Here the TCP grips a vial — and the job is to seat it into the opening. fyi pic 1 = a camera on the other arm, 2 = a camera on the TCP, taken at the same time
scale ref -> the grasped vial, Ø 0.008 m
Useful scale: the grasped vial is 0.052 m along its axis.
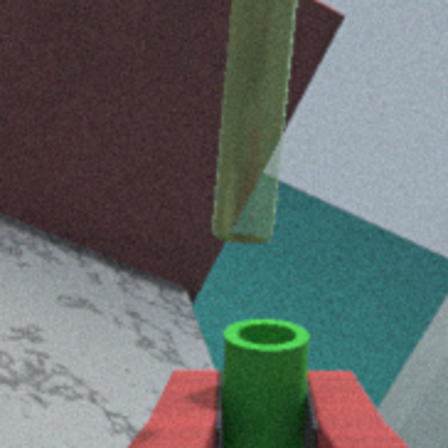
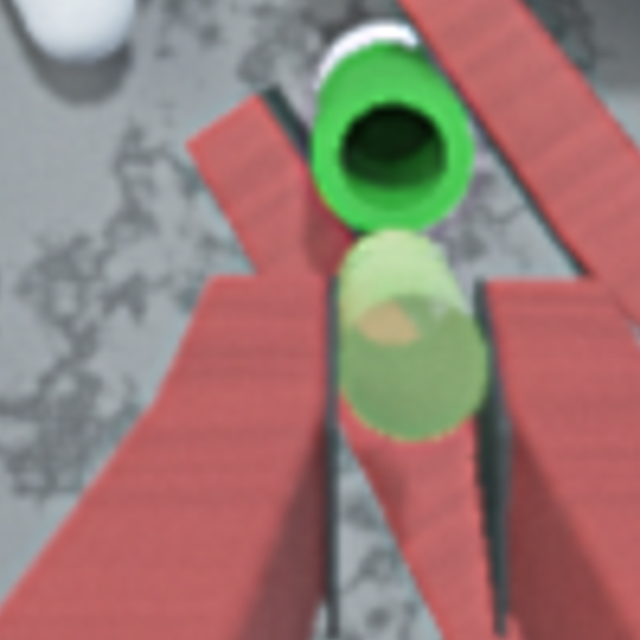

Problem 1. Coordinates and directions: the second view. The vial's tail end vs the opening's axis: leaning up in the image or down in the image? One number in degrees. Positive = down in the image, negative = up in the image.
-7
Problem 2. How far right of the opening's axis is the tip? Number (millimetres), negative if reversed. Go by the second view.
0
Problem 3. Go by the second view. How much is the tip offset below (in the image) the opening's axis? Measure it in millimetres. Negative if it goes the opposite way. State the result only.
7
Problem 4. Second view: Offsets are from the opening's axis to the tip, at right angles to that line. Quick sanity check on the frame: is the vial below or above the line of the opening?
Below
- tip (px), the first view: (241, 238)
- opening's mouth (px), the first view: (266, 334)
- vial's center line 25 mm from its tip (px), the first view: (260, 41)
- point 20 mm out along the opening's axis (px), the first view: (272, 195)
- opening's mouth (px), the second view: (392, 155)
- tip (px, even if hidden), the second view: (395, 285)
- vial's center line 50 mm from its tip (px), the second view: (412, 362)
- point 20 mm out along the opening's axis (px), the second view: (397, 200)
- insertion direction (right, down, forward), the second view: [-0.02, -0.19, 0.98]
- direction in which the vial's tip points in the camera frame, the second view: [-0.02, -0.07, 1.00]
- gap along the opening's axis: 16 mm
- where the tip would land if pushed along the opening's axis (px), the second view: (391, 245)
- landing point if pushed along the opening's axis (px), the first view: (238, 348)
